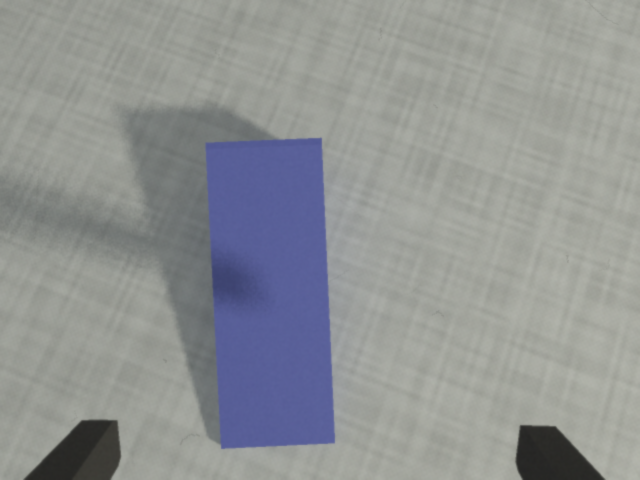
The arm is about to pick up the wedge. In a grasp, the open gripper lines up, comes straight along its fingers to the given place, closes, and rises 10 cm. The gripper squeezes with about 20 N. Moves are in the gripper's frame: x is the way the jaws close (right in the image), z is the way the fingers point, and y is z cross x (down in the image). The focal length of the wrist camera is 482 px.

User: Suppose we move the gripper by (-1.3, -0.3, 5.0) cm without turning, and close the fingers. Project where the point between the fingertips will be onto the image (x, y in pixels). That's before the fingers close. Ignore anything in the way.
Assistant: (273, 317)

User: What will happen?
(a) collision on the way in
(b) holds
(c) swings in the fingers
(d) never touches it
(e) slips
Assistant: b

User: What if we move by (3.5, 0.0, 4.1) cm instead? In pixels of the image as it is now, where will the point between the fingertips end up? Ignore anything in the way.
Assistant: (448, 344)

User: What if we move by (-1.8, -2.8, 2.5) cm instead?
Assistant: (239, 259)
